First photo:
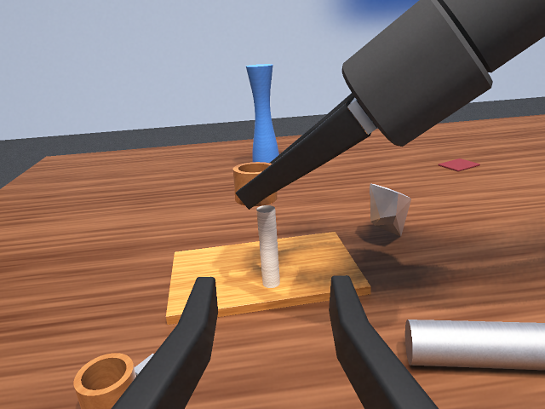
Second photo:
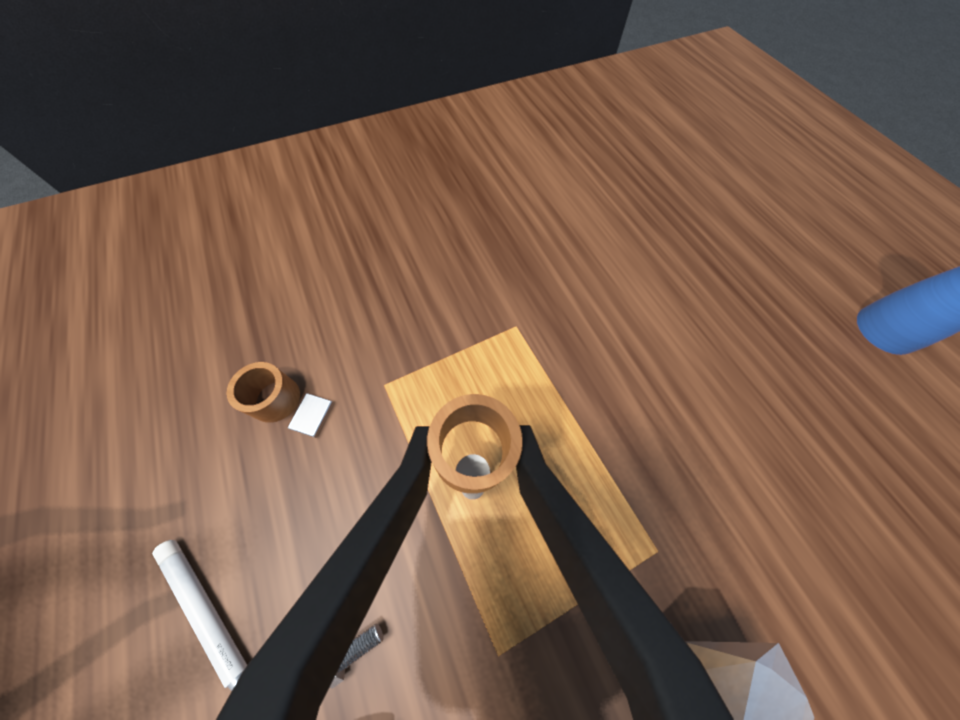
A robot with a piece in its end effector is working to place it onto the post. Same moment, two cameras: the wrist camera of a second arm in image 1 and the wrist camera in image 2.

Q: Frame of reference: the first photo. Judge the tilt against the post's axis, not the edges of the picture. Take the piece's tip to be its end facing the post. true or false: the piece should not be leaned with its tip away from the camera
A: false
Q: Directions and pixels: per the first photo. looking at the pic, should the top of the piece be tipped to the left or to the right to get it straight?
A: left
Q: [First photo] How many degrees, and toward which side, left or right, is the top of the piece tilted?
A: 2 degrees, right
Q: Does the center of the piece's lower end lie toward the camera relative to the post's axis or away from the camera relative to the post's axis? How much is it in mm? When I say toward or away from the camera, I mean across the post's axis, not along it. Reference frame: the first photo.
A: Away, 2.2 mm
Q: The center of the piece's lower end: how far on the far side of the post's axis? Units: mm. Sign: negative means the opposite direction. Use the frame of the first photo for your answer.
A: 2.2
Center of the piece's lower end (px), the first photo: [256, 199]
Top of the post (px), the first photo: [265, 208]
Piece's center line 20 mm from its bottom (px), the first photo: [254, 170]
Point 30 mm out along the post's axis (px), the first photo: [262, 166]
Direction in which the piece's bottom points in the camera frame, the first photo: [0.03, 0.94, 0.34]
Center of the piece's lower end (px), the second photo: [472, 451]
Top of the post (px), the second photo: [472, 472]
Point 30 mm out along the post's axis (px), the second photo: [472, 458]
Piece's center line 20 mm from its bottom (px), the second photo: [474, 440]
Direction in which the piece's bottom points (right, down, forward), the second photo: [-0.06, 0.40, 0.91]
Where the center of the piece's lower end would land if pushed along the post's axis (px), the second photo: [472, 454]
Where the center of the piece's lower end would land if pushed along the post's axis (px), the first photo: [257, 208]
